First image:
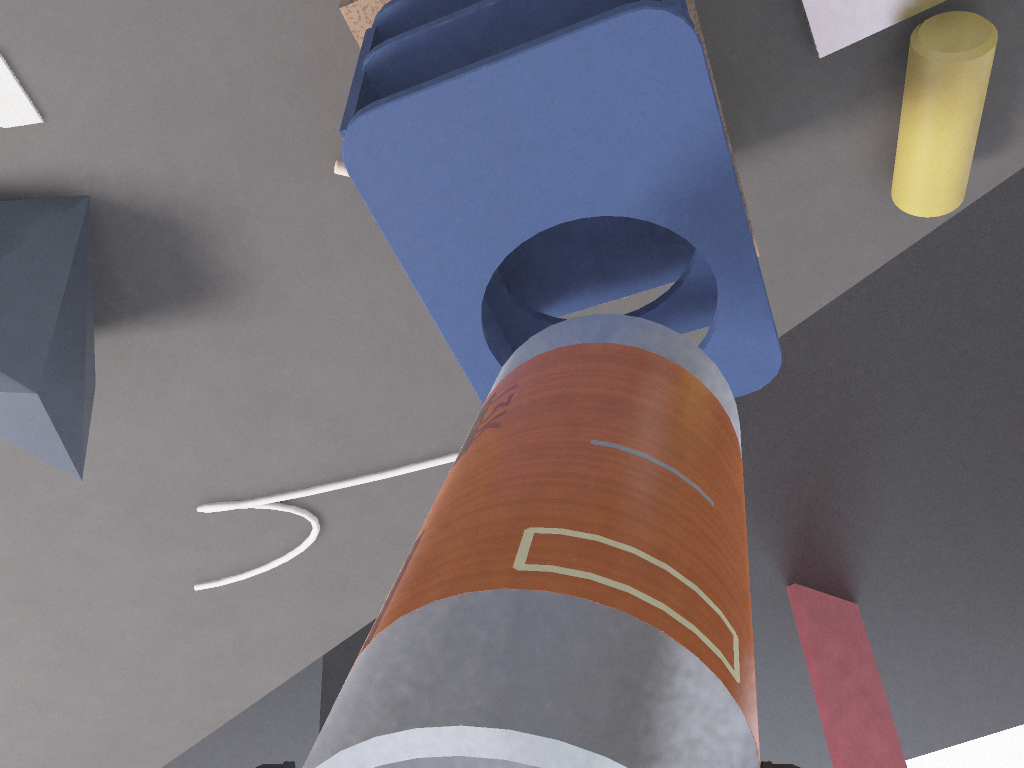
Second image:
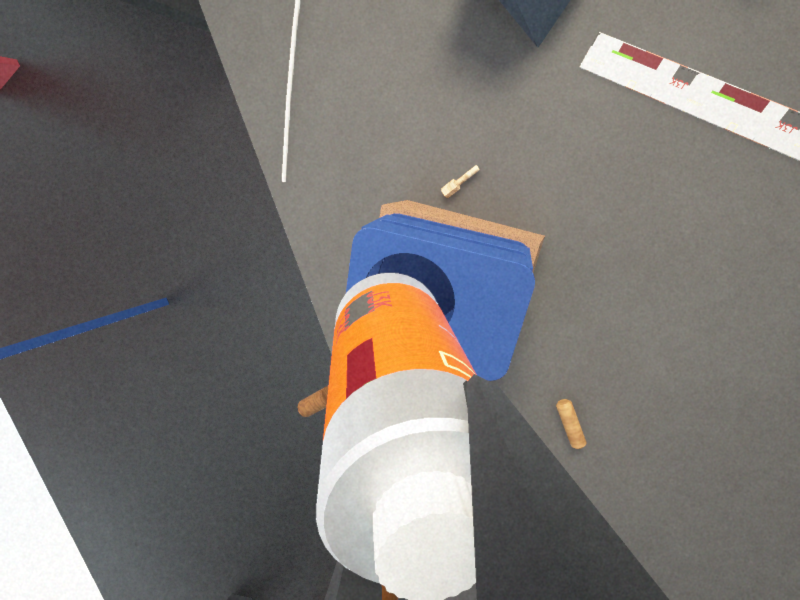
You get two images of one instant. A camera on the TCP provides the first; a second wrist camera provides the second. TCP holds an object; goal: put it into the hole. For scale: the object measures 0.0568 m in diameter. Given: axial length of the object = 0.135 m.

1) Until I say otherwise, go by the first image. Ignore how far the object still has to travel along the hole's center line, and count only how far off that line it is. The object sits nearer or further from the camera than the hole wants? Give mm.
Further, 1.6 mm.
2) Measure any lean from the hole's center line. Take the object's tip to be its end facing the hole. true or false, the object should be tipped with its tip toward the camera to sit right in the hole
true
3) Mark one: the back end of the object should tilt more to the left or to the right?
right
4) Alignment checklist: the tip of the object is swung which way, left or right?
right
